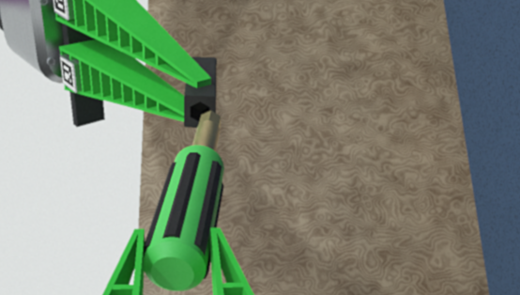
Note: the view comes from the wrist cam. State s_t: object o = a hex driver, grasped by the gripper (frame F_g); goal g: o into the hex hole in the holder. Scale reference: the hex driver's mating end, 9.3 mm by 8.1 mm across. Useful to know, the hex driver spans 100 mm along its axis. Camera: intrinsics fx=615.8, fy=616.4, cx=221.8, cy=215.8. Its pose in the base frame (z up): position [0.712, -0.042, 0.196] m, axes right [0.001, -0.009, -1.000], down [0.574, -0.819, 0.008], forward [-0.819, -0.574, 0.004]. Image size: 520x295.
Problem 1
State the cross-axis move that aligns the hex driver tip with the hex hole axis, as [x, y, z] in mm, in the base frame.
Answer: [0.0, -1.5, 5.0]
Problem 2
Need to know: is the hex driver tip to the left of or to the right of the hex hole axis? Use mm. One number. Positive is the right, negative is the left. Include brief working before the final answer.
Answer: Tip at (211, 120), hex hole at (199, 112)
Gap along the axis ≈ 11.0 mm
Pushed straight in, it lands at (211, 108)
Its miss has a component of 11.4 px to the right
Scale that way ≈ 2.33 px/mm
Offset = 11.4 / 2.33 = 4.9 mm
Answer: 4.9
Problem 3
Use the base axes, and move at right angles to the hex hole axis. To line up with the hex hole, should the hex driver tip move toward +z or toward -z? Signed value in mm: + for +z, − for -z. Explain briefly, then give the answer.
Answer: Move to the right ≈ -4.9 mm, along [0.00, -0.07, -1.00]
Move further from the camera ≈ 1.8 mm, along [0.00, -1.00, 0.07]
z: -4.9 × -1.0 + 1.8 × 0.07 = 5.0 mm
Answer: 5.0
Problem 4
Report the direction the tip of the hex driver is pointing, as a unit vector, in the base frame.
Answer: [-1.00, -0.01, -0.09]
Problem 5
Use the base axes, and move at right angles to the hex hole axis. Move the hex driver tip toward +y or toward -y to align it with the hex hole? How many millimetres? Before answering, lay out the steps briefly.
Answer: Move to the right ≈ -4.9 mm, along [0.00, -0.07, -1.00]
Move further from the camera ≈ 1.8 mm, along [0.00, -1.00, 0.07]
y: -4.9 × -0.07 + 1.8 × -1.0 = -1.5 mm
Answer: -y, 1.5 mm
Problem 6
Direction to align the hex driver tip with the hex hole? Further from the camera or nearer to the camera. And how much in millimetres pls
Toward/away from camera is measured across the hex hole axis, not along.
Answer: Further, 1.8 mm
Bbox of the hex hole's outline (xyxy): [189, 102, 209, 121]
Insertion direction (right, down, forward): [0.00, -0.57, 0.82]
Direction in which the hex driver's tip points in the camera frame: [0.09, -0.56, 0.82]
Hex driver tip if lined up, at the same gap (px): (199, 123)
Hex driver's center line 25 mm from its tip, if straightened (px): (210, 149)
